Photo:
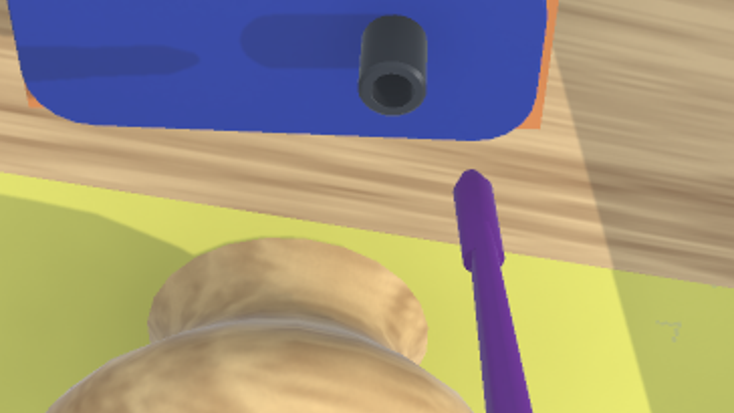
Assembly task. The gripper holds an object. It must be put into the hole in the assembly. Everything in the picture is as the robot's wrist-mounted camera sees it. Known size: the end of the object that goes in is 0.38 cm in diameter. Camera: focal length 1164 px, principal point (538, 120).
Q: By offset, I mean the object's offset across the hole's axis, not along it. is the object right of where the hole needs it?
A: yes
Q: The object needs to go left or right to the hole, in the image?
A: Left
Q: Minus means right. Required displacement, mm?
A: 7.8 mm
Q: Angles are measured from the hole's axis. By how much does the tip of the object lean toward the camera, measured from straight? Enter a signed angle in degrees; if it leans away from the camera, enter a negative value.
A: 3°
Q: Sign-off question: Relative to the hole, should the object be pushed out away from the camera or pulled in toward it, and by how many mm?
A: In toward the camera, 2.0 mm
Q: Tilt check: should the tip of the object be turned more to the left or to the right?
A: right
